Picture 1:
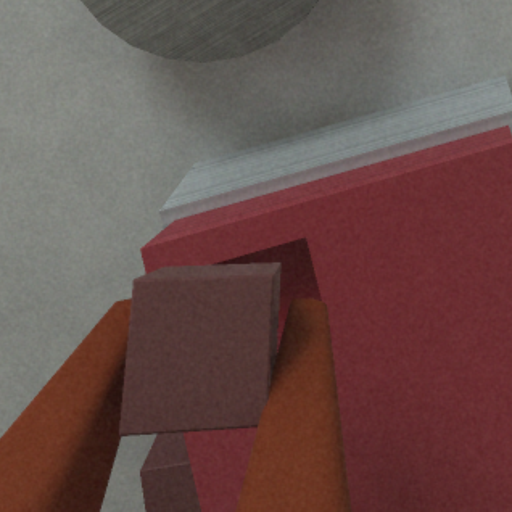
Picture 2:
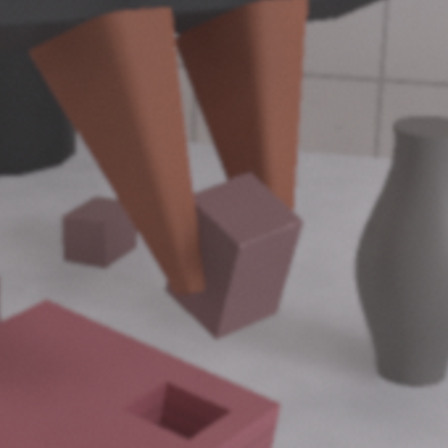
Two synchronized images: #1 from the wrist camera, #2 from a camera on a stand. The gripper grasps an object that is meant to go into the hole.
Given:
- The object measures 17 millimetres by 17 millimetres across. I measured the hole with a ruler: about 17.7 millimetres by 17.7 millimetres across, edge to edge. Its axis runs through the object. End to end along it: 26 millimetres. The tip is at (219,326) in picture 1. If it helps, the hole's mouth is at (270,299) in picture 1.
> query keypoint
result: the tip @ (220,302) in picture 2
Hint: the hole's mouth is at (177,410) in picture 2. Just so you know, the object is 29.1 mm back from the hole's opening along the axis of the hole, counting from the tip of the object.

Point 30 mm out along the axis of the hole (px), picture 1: (227,371)
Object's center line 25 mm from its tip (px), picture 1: (200,351)
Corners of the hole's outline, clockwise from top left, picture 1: (210,264), (306,237), (330,335), (234,363)
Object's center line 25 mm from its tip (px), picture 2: (244,211)
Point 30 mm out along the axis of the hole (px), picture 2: (197,288)
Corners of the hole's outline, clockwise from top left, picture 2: (121,409), (166,381), (232,411), (188,440)
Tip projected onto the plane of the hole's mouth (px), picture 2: (200,421)
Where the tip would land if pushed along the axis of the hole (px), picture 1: (262,265)
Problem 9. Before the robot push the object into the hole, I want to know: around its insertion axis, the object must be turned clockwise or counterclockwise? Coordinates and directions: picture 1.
Counterclockwise
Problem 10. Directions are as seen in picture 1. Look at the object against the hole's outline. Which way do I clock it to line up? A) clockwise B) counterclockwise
B
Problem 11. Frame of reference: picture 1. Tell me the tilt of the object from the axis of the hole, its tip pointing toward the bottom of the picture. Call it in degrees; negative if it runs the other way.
13
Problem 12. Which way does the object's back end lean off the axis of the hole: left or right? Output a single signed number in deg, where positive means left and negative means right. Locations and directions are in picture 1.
-9
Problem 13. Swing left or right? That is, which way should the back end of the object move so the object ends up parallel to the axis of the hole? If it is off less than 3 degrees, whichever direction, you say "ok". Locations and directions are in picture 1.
Left
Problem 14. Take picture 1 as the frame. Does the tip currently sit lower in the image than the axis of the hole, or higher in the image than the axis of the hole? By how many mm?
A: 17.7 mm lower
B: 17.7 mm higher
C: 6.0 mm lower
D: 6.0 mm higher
D
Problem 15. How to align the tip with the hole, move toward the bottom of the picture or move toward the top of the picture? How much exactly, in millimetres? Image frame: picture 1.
Down, 6.0 mm
